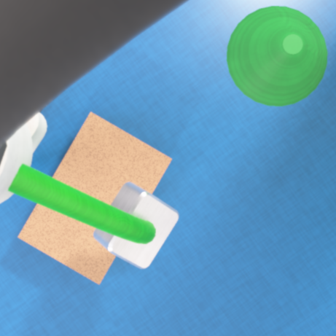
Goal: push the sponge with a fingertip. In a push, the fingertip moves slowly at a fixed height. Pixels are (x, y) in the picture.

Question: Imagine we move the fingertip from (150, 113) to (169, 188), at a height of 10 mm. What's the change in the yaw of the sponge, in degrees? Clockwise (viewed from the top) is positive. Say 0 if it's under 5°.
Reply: 24

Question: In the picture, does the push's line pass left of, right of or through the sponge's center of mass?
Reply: Right of it

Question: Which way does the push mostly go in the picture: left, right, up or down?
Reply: down
